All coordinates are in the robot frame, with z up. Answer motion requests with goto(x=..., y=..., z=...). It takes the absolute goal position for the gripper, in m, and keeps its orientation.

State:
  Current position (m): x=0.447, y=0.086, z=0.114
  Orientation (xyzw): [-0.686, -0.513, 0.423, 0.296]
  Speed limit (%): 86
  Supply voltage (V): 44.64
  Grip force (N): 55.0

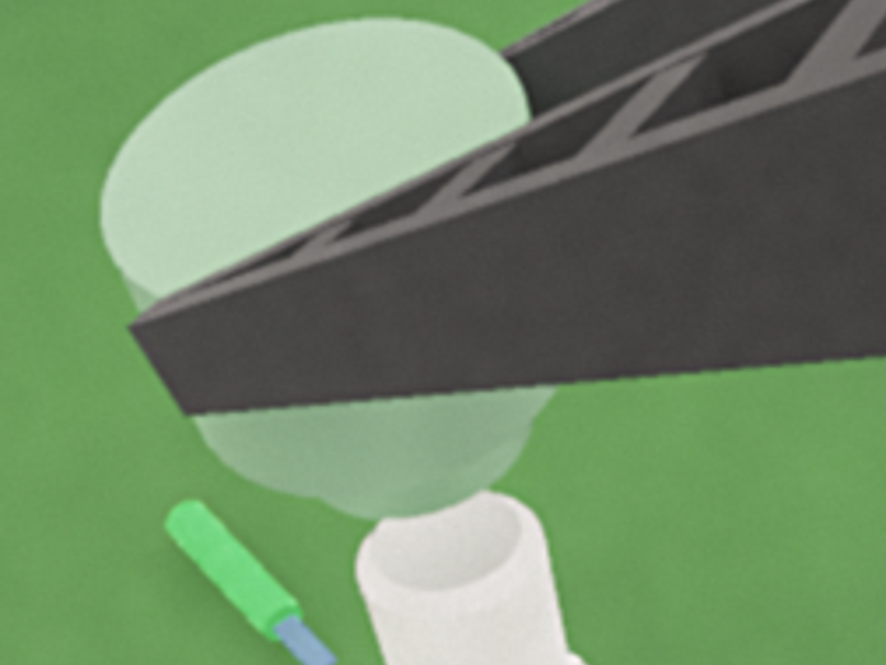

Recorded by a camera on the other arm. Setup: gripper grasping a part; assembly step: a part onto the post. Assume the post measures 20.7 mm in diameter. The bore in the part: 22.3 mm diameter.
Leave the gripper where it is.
goto(x=0.447, y=0.086, z=0.114)
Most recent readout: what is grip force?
55.0 N
